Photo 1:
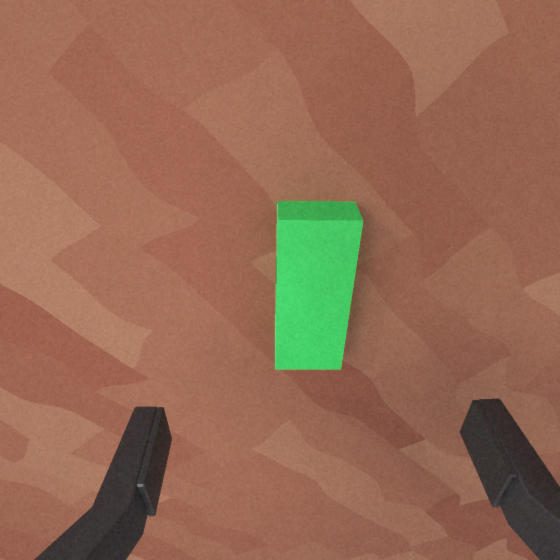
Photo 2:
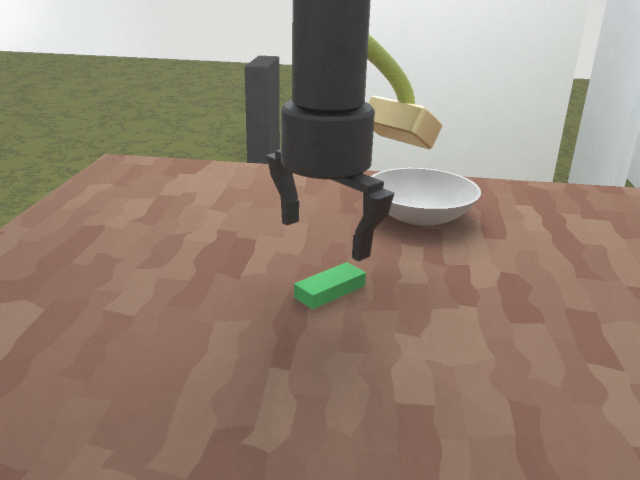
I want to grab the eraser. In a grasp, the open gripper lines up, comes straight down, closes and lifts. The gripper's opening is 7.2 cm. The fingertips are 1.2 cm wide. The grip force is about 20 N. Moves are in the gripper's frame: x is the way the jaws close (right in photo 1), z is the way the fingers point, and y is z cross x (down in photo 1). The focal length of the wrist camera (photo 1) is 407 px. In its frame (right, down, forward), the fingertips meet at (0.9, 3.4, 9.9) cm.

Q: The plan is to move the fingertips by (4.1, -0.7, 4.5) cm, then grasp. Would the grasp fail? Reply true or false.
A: true
